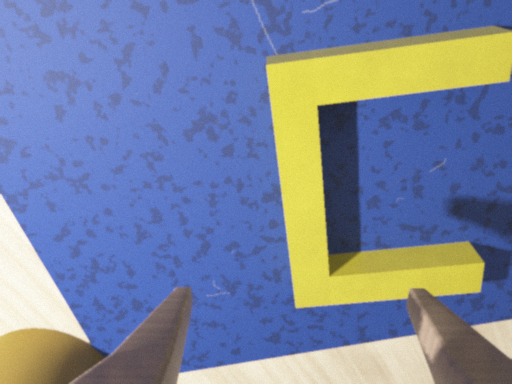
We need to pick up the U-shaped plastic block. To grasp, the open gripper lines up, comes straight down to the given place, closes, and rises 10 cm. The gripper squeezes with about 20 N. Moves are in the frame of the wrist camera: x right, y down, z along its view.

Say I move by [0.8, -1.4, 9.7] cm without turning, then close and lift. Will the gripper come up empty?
No
